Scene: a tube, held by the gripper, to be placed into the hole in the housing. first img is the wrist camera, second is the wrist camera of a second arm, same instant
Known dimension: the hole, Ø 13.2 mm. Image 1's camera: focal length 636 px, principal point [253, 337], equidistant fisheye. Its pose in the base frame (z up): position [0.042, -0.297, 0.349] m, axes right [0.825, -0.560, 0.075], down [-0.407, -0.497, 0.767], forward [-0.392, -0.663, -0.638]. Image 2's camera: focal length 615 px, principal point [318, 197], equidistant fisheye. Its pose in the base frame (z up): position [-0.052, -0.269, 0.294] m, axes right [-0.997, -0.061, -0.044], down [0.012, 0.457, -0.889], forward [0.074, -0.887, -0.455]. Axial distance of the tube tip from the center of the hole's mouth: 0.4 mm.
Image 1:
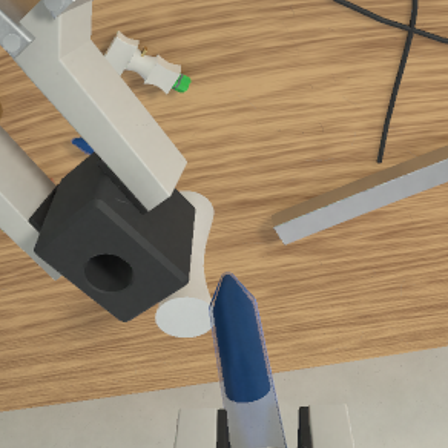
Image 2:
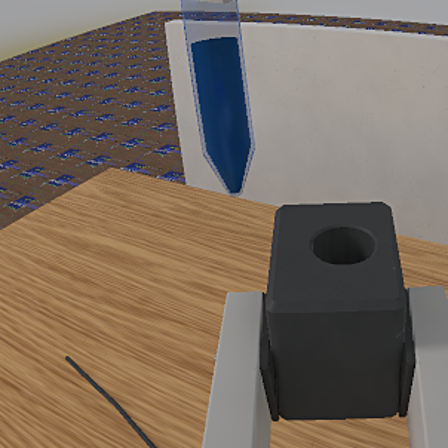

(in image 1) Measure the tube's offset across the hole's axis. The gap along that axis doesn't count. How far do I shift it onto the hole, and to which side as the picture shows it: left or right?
31.1 mm to the left

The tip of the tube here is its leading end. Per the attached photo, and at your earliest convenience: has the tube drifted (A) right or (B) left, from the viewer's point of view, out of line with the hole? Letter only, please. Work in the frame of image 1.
A

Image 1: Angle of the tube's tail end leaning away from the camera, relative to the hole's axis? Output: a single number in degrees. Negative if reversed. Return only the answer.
+4

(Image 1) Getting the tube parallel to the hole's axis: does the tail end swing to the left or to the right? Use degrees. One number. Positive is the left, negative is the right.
+9

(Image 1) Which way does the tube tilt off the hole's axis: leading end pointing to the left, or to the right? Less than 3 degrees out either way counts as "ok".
Left
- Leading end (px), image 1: [227, 275]
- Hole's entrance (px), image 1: [108, 274]
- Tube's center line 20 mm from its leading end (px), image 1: [237, 335]
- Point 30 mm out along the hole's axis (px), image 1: [89, 359]
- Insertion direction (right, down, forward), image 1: [-0.02, -0.72, 0.69]
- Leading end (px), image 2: [235, 194]
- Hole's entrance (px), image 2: [343, 243]
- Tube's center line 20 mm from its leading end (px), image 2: [223, 112]
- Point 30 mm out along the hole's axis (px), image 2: [340, 109]
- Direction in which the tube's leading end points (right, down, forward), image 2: [0.09, 0.92, 0.39]
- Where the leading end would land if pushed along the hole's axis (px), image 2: [235, 196]
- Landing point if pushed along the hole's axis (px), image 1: [227, 274]

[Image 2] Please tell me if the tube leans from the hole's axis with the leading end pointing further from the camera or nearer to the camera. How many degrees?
10 degrees nearer

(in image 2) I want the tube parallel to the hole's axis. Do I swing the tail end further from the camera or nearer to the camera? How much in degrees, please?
10 degrees nearer
